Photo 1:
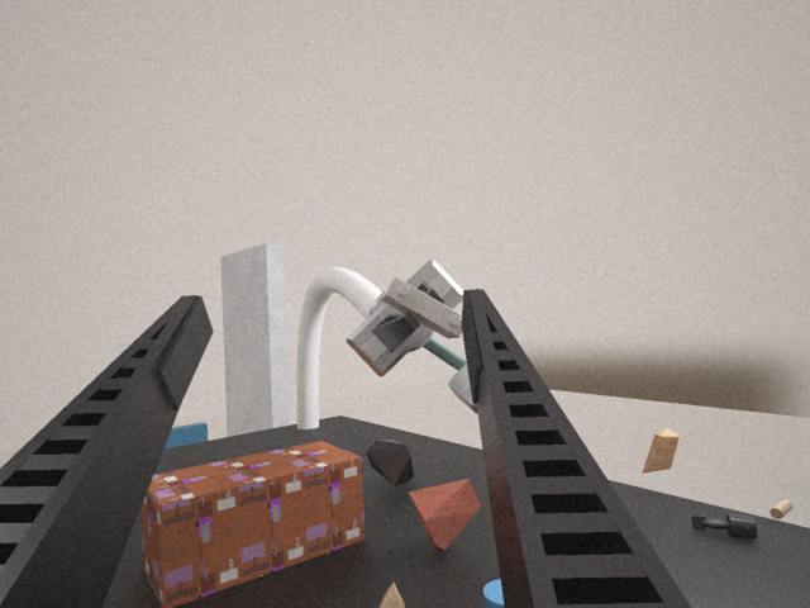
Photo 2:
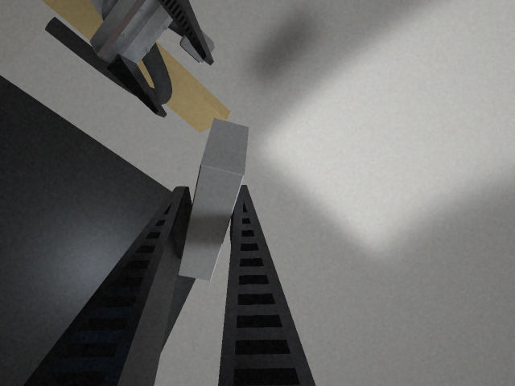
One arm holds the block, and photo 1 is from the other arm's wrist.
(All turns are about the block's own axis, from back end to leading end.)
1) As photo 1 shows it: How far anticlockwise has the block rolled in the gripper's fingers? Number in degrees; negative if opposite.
+17

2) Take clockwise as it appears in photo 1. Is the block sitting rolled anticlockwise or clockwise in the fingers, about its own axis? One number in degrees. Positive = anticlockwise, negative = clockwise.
+17

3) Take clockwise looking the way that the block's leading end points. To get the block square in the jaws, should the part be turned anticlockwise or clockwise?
Anticlockwise
